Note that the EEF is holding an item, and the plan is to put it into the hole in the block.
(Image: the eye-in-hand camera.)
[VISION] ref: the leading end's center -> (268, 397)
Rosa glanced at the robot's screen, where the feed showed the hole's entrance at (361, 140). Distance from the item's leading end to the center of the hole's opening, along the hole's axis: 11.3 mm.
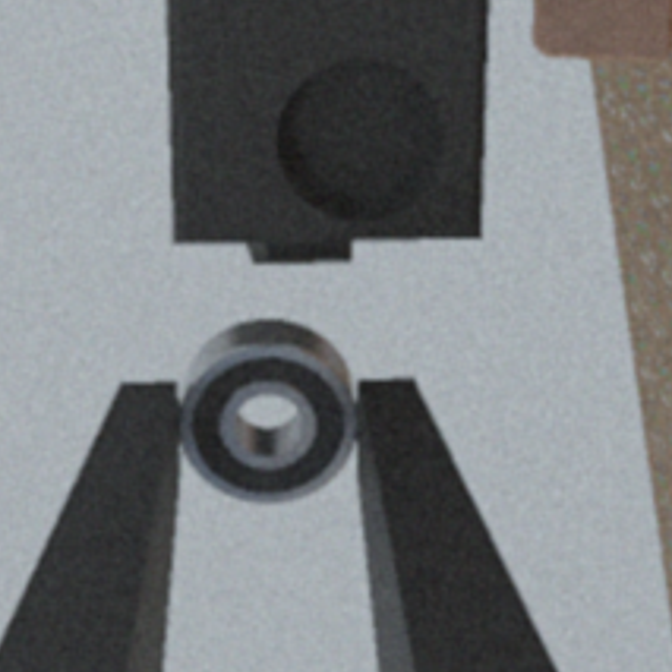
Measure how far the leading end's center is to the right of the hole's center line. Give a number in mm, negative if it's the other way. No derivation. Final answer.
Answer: -16.2
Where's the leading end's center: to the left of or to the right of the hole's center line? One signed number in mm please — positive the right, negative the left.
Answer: -16.2
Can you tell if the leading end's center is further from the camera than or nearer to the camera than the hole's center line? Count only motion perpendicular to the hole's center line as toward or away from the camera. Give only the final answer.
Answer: Further
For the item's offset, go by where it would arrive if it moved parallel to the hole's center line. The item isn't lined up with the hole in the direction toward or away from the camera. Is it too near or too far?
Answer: Too far
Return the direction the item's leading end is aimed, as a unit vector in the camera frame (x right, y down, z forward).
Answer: [-0.02, -0.24, 0.97]
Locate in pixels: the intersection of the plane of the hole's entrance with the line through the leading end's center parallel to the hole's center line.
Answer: (266, 354)
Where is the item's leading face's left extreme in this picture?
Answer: (182, 409)
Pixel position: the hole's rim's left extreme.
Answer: (276, 152)
